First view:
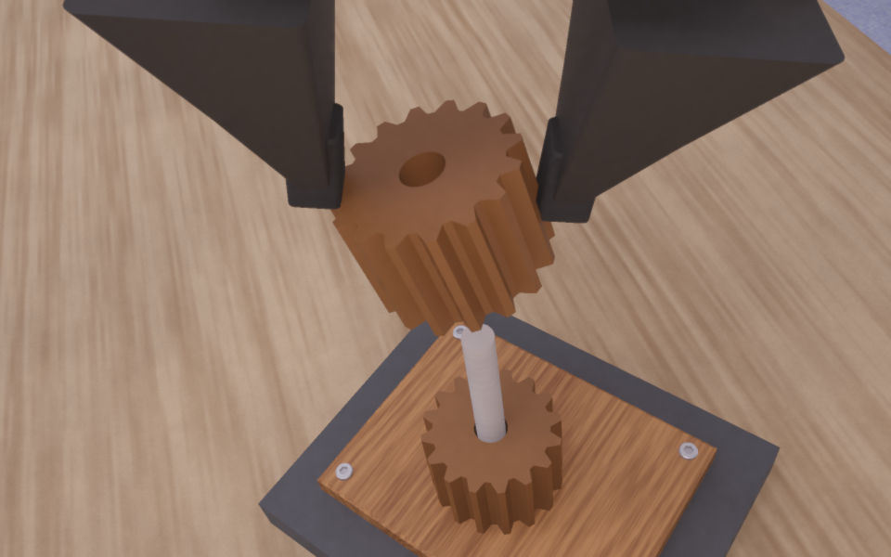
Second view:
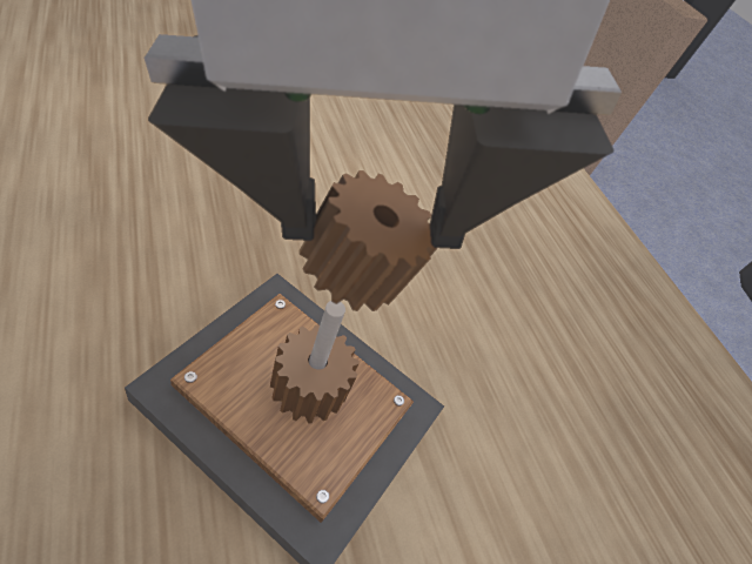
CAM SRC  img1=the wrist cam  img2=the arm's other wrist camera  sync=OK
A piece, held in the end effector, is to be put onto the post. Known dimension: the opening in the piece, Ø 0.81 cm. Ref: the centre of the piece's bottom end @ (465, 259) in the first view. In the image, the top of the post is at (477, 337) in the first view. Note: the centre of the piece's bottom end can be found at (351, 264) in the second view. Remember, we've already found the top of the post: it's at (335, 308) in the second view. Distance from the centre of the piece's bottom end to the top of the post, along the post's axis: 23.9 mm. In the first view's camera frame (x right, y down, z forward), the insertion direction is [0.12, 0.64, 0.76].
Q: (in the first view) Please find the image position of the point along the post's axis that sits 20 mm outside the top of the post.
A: (468, 273)

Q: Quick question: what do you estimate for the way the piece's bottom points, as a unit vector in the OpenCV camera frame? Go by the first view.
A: [0.32, 0.62, 0.72]

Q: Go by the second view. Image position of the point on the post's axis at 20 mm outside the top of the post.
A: (348, 272)

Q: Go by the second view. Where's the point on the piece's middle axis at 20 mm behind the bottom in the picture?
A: (381, 223)

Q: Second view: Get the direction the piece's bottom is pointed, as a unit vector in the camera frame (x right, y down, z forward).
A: [-0.45, 0.55, 0.71]

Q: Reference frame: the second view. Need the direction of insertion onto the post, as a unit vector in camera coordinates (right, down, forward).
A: [-0.25, 0.61, 0.75]

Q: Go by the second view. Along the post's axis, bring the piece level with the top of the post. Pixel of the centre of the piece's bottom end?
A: (336, 308)

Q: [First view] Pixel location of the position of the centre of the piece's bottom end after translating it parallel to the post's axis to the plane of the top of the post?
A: (476, 337)

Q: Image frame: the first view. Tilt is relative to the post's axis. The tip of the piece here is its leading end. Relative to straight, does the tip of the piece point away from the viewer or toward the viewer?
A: toward

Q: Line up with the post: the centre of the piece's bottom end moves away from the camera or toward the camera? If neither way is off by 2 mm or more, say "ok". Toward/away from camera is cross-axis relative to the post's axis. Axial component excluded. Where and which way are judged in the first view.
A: ok

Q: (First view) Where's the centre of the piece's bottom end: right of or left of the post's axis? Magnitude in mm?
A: left, 0.2 mm

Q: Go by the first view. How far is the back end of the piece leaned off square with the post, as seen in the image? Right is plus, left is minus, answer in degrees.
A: -12°

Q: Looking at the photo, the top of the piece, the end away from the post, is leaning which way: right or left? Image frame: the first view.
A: left
